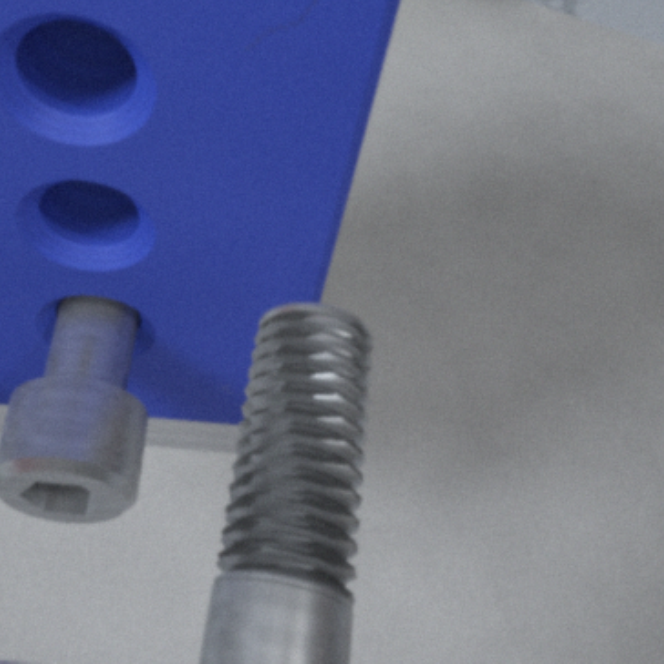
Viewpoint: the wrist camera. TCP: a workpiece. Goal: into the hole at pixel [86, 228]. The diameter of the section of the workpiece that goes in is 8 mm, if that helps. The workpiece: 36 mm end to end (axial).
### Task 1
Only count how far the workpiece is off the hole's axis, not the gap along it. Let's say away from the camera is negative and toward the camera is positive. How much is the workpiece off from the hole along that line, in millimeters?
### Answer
+5.7 mm
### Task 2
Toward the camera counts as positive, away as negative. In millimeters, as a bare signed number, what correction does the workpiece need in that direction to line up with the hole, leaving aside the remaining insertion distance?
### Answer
-5.7
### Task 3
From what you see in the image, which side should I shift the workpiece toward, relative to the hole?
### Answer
The left
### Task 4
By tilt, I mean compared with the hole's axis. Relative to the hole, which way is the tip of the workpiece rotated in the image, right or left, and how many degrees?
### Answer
Right, 7 degrees
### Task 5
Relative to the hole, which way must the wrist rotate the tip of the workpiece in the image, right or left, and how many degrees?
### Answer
Left, 7 degrees
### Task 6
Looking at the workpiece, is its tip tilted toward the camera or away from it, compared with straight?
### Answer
toward
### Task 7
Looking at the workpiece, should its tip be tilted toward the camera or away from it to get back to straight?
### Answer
away
